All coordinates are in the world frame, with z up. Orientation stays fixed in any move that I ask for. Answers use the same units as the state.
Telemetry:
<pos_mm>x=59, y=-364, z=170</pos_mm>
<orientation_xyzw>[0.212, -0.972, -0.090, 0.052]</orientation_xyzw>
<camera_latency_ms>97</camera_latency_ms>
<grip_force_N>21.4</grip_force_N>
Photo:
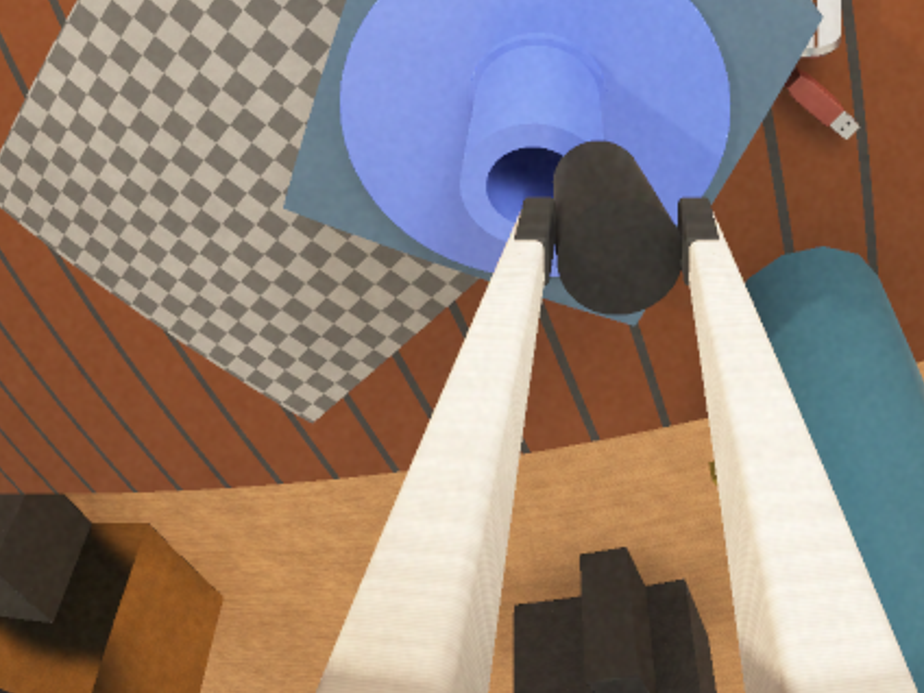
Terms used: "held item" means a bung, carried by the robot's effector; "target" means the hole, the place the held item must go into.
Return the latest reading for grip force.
21.4 N
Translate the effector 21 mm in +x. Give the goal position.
x=80, y=-364, z=170
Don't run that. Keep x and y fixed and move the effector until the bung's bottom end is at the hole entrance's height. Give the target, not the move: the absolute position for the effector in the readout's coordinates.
x=59, y=-364, z=165
